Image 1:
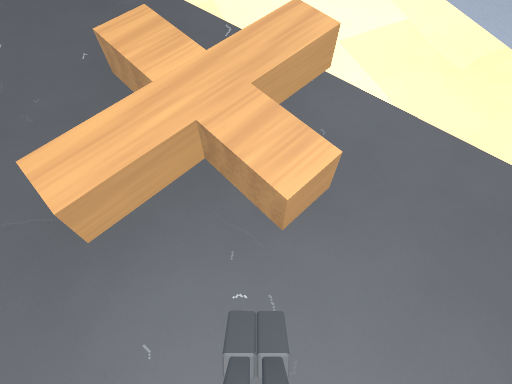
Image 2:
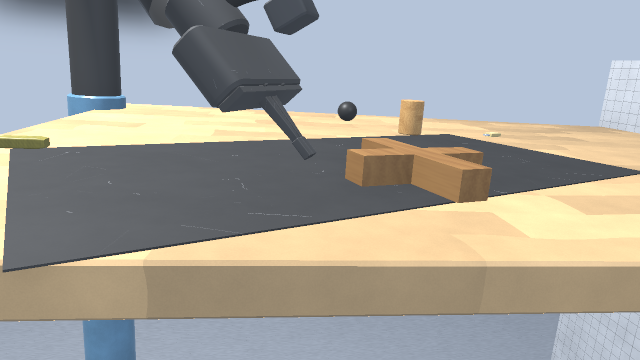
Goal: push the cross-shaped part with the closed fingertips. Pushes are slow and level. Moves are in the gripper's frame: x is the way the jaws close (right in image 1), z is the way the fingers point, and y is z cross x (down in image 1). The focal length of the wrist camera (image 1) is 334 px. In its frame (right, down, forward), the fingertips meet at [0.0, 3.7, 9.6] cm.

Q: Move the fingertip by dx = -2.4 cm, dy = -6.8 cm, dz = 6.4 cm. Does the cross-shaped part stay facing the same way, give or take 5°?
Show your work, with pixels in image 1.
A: The push goes from [256, 321] to [199, 89].
In image 1, it goes mostly up.
The center of mass is at [205, 104].
The push's line passes through the center of mass.
Pushing up, through the center of mass, slides it with almost no turn.
Answer: Yes.

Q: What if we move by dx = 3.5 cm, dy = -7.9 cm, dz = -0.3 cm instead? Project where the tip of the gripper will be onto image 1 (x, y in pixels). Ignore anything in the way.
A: [414, 18]
